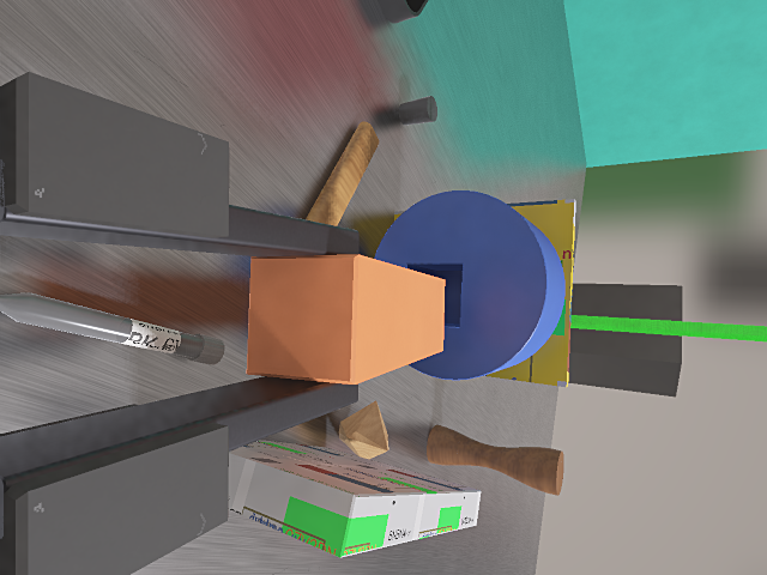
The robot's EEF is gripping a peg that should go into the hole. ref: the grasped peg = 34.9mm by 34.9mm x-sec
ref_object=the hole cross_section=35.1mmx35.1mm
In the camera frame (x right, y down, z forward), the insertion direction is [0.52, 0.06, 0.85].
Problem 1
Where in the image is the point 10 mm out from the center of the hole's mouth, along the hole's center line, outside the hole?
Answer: (424, 293)
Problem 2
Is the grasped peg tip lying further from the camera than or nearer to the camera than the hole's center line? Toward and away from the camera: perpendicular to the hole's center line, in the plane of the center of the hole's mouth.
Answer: Nearer
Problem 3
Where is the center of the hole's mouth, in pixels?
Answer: (432, 294)
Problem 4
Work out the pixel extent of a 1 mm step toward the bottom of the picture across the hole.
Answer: 1.7
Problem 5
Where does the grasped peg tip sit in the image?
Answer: (410, 313)
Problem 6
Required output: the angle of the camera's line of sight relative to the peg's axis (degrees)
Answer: 17
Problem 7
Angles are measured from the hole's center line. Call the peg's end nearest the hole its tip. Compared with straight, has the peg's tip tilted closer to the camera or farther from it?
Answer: Farther from the camera.
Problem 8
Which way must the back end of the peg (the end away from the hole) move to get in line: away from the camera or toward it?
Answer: Away from the camera
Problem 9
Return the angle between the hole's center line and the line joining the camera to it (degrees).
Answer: 26
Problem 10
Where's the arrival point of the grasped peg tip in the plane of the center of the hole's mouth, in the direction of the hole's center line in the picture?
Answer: (437, 314)
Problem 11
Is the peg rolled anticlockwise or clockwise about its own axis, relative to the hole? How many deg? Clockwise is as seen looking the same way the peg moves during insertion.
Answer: 2 degrees anticlockwise
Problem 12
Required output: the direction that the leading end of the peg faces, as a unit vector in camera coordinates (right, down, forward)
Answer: [0.34, 0.05, 0.94]
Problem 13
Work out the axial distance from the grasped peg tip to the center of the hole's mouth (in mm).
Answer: 32.8
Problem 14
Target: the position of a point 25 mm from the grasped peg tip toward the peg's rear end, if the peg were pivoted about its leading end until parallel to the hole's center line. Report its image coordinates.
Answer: (385, 313)
